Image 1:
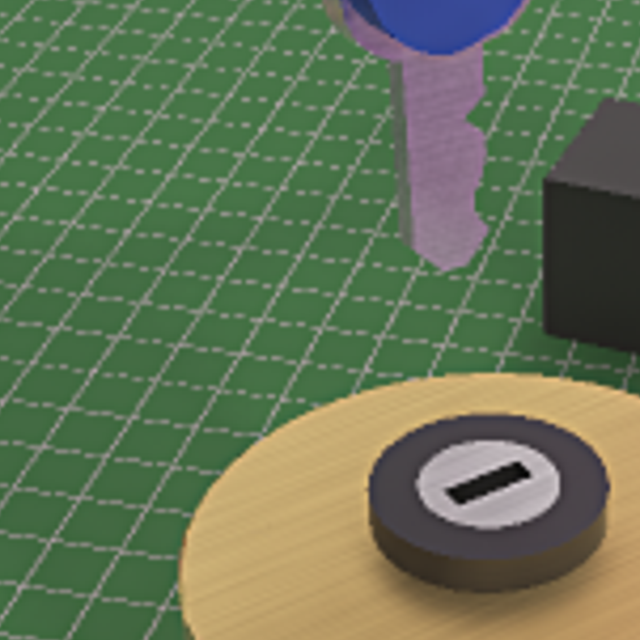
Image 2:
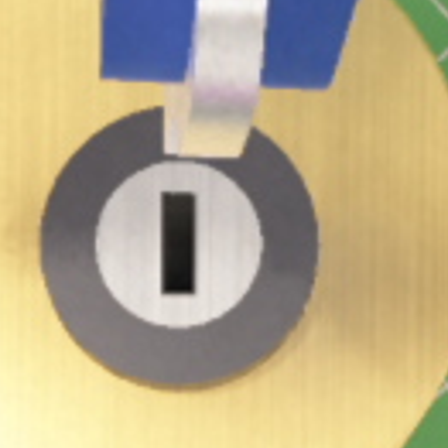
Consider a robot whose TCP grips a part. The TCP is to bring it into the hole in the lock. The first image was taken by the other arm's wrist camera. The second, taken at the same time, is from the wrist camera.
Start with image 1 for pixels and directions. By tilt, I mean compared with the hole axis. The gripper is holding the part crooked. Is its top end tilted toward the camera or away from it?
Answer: away

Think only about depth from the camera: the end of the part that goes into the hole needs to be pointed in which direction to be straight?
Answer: Away from the camera

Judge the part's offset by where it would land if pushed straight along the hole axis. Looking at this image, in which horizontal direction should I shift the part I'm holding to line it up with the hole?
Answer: To the right.

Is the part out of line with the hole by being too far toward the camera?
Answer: Yes
